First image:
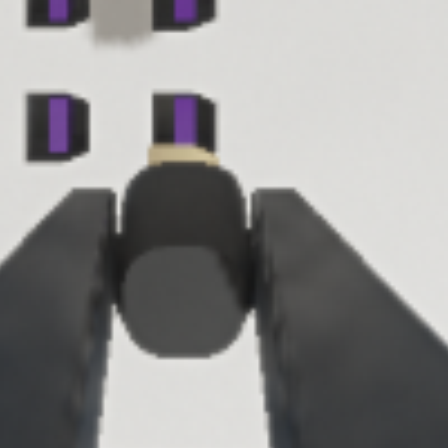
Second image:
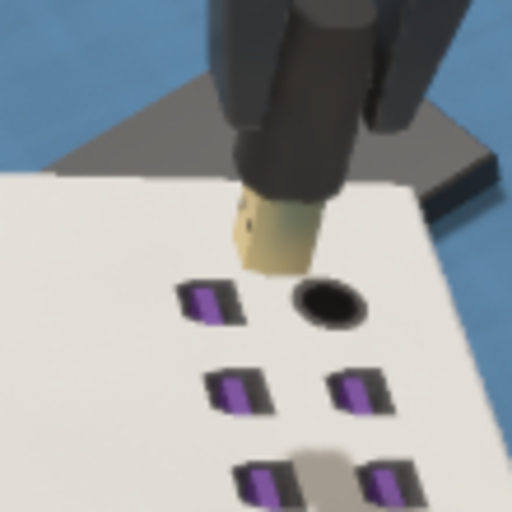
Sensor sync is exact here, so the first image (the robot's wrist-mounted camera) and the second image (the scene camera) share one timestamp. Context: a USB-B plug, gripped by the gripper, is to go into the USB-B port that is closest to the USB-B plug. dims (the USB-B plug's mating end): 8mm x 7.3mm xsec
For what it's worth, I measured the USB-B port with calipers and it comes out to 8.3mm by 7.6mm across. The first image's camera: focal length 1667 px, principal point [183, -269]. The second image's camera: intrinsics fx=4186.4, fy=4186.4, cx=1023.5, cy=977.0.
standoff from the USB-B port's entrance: 20.4 mm
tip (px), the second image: [268, 254]
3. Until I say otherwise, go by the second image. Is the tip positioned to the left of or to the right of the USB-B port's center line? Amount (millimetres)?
0.3 mm left
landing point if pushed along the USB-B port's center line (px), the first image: [184, 135]
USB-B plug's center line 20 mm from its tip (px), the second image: [301, 116]
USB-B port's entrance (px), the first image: [184, 127]
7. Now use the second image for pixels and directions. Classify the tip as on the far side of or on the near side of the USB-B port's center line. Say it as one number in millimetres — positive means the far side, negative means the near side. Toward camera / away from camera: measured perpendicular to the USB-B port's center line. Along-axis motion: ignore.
+0.9
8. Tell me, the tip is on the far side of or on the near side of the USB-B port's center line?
far side
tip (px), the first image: [183, 183]
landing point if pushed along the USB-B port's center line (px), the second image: [236, 386]
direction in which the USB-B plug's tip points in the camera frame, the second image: [-0.31, 0.63, 0.71]
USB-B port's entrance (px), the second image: [238, 392]
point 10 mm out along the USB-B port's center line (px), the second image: [253, 328]
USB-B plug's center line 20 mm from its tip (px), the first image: [183, 242]
